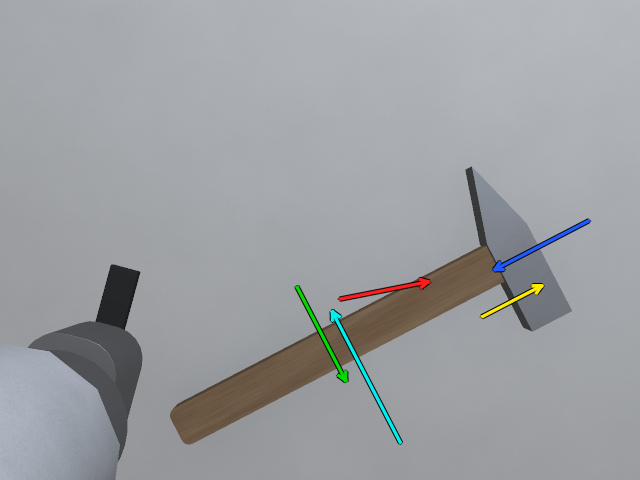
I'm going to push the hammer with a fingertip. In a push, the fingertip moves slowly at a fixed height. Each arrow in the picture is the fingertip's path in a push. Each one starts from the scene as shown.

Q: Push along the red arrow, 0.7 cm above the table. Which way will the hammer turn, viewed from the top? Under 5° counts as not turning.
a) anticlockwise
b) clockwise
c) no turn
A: a

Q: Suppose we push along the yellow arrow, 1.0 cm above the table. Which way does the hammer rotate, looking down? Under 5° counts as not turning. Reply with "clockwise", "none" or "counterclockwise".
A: counterclockwise

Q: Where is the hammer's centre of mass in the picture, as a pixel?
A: [493, 269]

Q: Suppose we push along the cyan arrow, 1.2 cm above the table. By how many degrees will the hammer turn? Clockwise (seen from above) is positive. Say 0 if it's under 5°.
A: 19
